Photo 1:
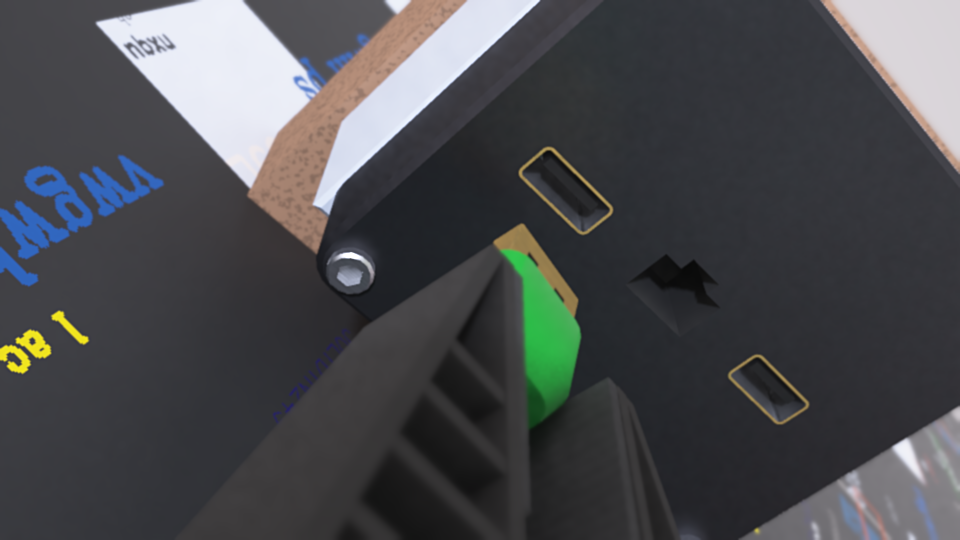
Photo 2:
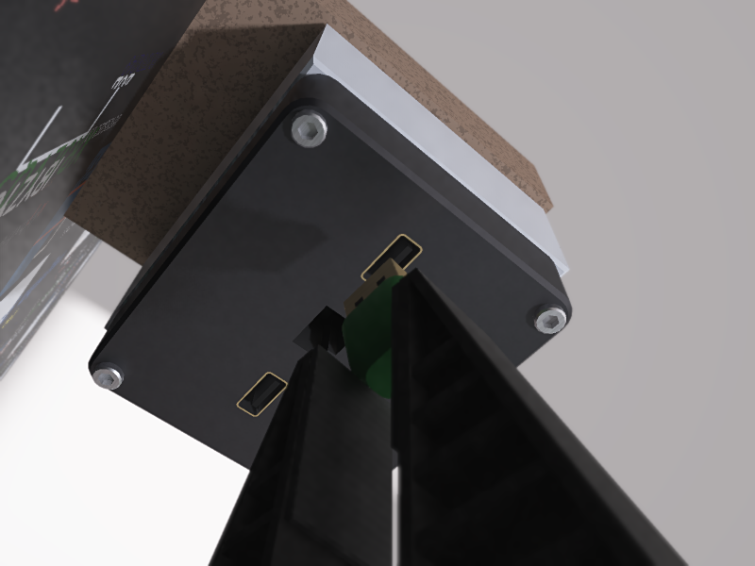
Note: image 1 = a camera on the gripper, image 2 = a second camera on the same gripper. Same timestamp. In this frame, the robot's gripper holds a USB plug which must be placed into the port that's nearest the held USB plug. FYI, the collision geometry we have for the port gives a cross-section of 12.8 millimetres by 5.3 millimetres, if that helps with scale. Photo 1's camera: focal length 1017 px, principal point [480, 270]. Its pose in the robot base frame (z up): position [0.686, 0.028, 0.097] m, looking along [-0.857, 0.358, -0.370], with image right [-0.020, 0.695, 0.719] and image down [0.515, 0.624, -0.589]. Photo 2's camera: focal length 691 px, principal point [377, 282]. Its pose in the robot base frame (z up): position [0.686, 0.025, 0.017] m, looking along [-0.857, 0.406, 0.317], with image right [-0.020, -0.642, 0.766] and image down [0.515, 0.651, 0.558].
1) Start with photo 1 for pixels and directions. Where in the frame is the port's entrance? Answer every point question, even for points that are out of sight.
[566, 191]

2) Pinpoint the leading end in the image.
[536, 270]

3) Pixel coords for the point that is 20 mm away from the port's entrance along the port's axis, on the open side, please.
[575, 268]

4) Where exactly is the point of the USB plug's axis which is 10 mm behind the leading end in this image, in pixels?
[524, 302]

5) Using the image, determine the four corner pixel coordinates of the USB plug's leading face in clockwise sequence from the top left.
[492, 241], [522, 222], [579, 300], [549, 318]

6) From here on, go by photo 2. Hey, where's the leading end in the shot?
[374, 287]

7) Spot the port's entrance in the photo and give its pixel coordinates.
[391, 263]

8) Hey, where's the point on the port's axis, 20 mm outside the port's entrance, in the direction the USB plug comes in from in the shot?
[390, 317]

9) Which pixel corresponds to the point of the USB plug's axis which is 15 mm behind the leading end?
[386, 321]

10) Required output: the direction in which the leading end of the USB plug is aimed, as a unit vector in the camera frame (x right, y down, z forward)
[-0.13, -0.35, 0.93]

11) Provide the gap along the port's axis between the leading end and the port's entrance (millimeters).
17 mm

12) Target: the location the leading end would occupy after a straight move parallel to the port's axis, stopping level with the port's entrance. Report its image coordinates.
[376, 244]

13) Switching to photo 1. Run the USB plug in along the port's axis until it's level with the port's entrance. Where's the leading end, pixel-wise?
[532, 208]

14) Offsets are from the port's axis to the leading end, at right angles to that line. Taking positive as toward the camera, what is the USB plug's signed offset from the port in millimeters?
-2 mm

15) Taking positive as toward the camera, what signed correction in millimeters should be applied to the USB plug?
+2 mm

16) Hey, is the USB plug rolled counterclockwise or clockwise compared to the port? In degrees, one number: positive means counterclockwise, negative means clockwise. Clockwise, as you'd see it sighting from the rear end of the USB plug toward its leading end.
-7

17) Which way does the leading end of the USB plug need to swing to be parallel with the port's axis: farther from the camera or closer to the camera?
closer

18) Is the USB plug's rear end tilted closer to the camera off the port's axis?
yes

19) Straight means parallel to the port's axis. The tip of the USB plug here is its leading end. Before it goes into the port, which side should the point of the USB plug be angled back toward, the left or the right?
It should be angled back toward the left.

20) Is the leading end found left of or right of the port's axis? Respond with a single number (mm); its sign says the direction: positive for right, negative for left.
-5

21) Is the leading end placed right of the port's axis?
no

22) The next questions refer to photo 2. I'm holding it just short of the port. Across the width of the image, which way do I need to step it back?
To the right.

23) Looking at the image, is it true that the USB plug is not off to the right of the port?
Yes
